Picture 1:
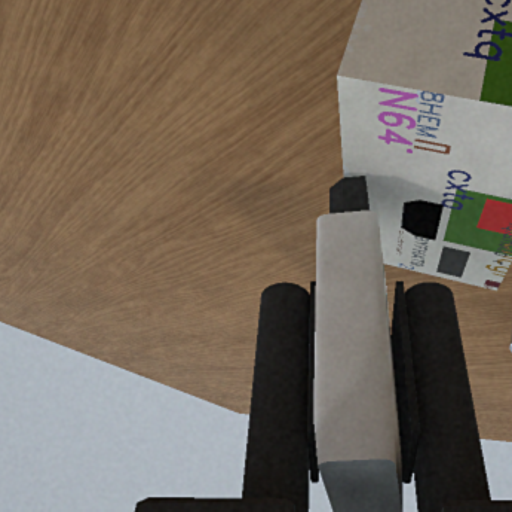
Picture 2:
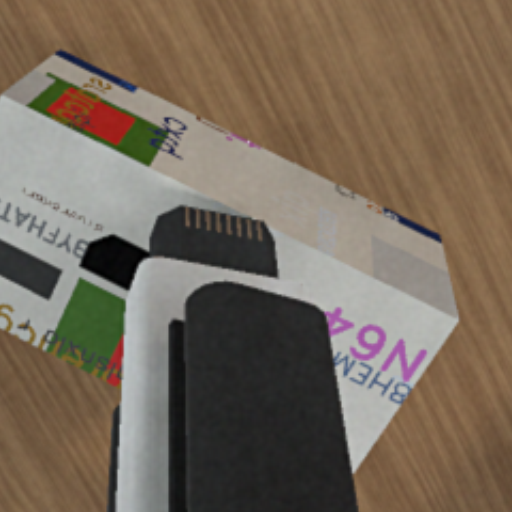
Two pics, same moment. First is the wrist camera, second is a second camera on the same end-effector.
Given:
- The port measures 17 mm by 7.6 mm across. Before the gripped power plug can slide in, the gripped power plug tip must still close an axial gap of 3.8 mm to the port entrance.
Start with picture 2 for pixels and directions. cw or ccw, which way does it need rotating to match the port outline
cw

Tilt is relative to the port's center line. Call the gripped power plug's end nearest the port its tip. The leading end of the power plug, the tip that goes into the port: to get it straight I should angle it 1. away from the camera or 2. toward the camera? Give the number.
1

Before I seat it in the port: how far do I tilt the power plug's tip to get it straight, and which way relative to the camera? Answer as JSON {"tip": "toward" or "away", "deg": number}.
{"tip": "away", "deg": 17.6}

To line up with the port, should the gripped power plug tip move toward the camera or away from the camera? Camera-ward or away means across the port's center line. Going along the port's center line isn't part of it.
Away

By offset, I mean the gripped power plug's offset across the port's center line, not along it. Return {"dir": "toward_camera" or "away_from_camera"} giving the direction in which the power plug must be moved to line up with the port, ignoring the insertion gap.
{"dir": "away_from_camera"}

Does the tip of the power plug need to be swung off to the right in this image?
Yes.

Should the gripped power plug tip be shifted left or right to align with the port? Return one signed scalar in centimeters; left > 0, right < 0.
0.76

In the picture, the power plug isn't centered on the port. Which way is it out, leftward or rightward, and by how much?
Rightward, 7.6 mm
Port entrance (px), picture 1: [420, 219]
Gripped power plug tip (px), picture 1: [351, 207]
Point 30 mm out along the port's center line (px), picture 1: [388, 367]
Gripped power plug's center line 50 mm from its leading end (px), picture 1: [362, 474]
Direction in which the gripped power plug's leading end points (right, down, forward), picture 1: [0.02, -0.66, 0.75]
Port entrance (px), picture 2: [139, 272]
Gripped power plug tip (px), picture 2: [214, 229]
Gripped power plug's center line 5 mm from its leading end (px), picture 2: [216, 257]
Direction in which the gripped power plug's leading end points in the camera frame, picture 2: [0.02, -0.66, 0.75]
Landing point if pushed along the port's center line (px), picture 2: [218, 218]
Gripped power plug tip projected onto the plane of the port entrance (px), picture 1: [355, 190]
